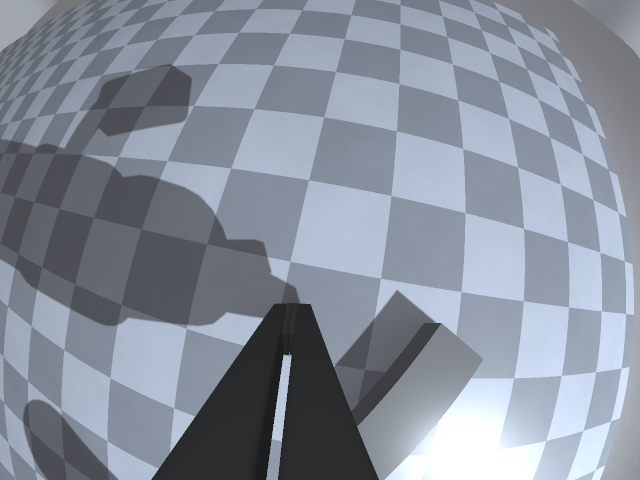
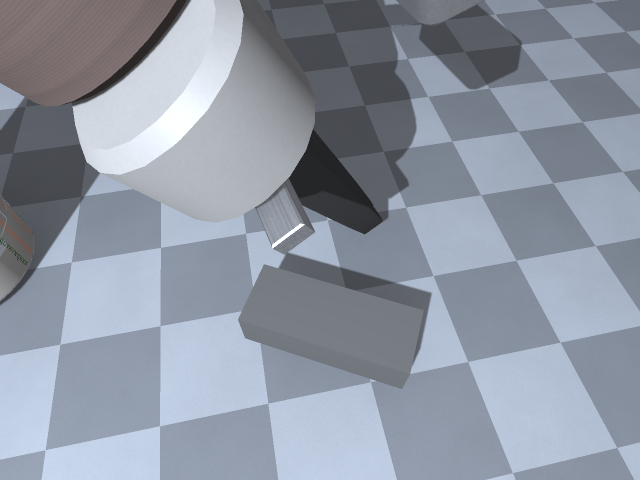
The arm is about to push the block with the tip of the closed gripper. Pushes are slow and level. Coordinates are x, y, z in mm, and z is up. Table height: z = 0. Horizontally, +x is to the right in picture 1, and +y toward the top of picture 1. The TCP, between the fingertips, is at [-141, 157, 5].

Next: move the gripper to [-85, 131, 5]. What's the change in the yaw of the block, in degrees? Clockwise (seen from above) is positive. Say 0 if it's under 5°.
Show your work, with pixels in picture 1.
The push goes from [293, 313] to [420, 366].
In picture 1, it goes mostly right.
The center of mass is at [405, 403].
The push's line passes above the center of mass.
Pushing right, above the center of mass, turns it clockwise.
Answer: 39

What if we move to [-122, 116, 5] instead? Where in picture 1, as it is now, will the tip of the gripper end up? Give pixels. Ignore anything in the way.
[337, 405]

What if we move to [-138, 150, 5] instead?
[299, 329]
